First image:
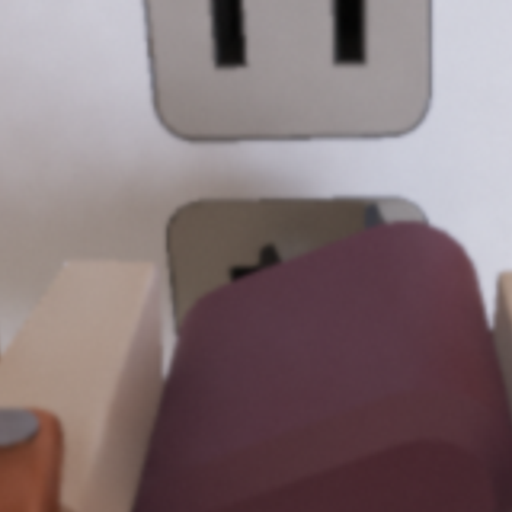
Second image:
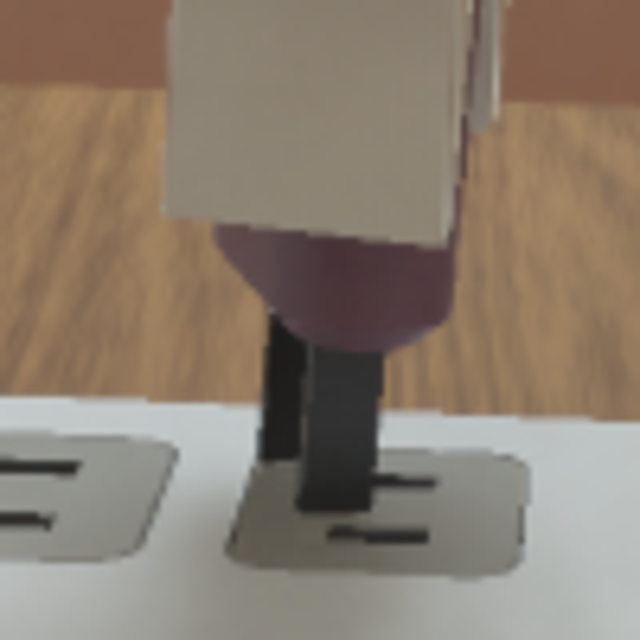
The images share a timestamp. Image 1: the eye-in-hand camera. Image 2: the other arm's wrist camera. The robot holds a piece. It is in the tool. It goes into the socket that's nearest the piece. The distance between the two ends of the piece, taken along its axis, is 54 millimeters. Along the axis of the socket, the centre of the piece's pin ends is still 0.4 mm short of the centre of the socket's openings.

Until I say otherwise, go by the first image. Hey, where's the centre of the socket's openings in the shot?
(300, 298)
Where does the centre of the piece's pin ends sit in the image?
(329, 247)
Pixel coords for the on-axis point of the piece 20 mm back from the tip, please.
(327, 326)
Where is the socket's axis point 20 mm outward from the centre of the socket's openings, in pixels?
(294, 373)
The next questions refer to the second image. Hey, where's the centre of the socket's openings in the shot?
(383, 507)
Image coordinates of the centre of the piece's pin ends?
(312, 486)
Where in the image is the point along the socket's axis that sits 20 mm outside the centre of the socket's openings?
(390, 283)
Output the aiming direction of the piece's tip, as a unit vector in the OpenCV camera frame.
[-0.12, 0.96, 0.27]
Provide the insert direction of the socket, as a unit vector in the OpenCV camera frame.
[-0.07, 0.96, 0.28]
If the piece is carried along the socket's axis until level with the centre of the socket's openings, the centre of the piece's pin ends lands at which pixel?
(312, 490)
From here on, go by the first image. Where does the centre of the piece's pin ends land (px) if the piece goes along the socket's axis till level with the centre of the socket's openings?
(329, 246)
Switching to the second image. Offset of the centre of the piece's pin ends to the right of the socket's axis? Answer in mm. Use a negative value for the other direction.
-6.1
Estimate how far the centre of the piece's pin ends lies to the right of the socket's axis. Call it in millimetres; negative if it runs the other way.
-6.1
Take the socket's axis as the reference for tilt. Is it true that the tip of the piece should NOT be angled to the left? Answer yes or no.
yes
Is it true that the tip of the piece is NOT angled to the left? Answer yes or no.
no
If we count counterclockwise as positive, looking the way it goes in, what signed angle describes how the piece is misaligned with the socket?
21.3°
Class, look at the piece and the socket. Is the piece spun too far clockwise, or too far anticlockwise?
anticlockwise
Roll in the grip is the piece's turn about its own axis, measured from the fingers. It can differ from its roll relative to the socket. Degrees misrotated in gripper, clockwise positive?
-24.3°
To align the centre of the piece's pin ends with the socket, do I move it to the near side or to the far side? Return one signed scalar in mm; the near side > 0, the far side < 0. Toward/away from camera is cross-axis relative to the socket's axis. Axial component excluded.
3.9
